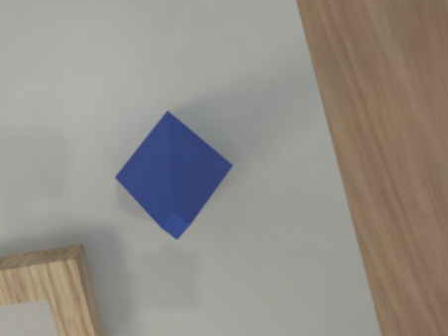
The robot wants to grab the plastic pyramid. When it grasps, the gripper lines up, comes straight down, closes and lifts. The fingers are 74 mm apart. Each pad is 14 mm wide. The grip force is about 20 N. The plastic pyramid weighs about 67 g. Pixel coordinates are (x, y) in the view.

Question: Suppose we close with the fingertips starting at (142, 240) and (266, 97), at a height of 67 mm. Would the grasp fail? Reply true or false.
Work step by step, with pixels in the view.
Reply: Way in: clear.
The fingers overlap it by 22 mm from their tips.
Width at the pads: 19 mm
Once gripped, the pads press on it about 10° from head-on.
Weight: about 67 g
Center of mass: (174, 183), 1 mm horizontally from the middle of where it's gripped
The pads can hold that.
Answer: false
